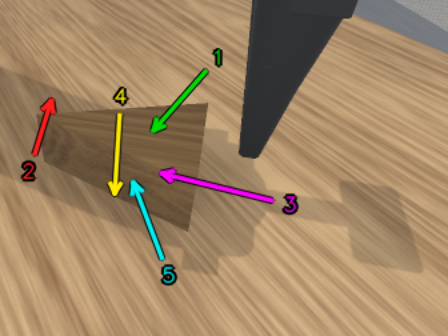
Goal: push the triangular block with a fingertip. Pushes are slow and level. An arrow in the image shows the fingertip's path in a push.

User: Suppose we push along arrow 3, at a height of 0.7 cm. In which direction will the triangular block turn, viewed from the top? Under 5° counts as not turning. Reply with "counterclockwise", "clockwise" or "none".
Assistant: none
